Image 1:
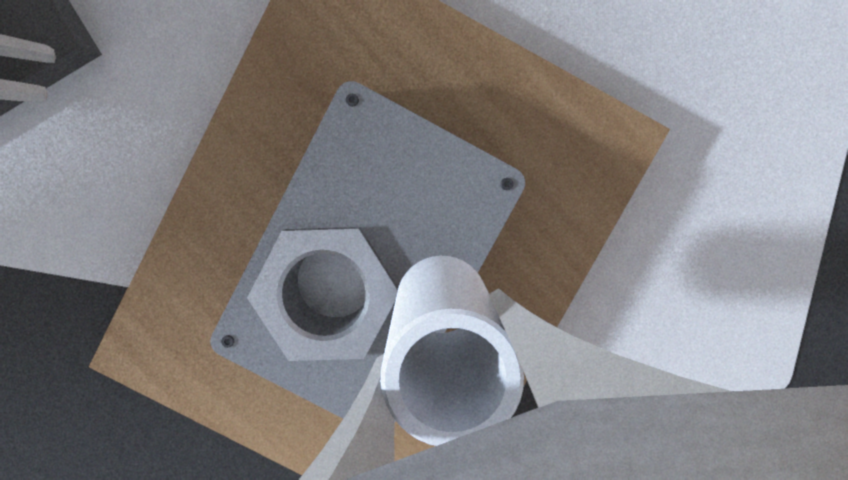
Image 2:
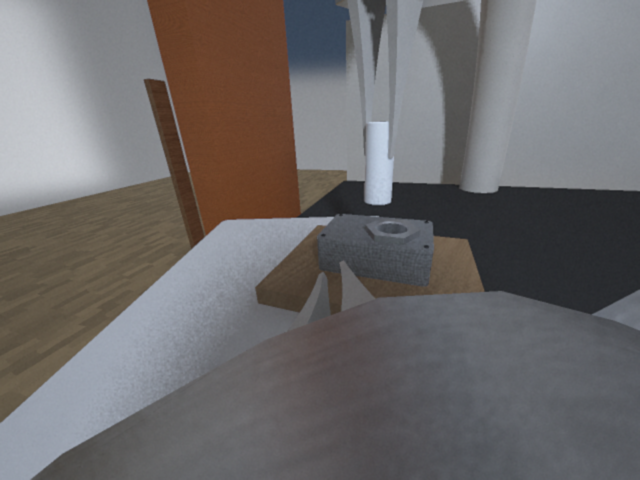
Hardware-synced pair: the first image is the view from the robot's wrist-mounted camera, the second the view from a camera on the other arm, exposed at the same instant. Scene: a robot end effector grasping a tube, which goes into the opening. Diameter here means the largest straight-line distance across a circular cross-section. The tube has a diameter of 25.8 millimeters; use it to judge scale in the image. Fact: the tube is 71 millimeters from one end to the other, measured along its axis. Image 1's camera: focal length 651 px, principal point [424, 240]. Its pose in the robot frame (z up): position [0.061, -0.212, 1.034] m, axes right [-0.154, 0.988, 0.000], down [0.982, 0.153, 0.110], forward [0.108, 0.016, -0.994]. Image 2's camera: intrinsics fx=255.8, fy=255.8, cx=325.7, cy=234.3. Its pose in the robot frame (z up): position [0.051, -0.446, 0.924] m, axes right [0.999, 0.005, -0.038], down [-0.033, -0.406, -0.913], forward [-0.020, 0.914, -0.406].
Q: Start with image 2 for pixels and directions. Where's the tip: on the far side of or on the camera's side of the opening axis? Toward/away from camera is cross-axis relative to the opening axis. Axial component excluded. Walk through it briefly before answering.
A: Image 2: tip at [377, 200], opening at [392, 227]
Image 1: tip at [441, 300], opening at [323, 295]
Let g be the gap along the axis, d the offset away from image 2's camera, and s the offset to the right in image 2
s ≈ -14.5 mm
In image 2 it looks 25.2 mm out along the axis: 0.93 g + 0.38 d + 0.01 s = 25.2
In image 1 it looks 27.4 mm across the axis (right is positive): 0.95 d + 0.3 s = 27.4
Solving: g = 13.6 mm, d = 33.4 mm
=> far side
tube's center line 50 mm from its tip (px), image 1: [448, 347]
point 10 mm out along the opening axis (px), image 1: [317, 302]
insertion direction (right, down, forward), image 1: [0.00, -0.11, 0.99]
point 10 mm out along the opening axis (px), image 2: [392, 216]
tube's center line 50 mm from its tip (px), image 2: [380, 147]
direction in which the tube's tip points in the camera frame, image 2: [0.04, 0.91, 0.41]
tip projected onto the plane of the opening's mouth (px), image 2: [376, 214]
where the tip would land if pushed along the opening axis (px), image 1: [440, 291]
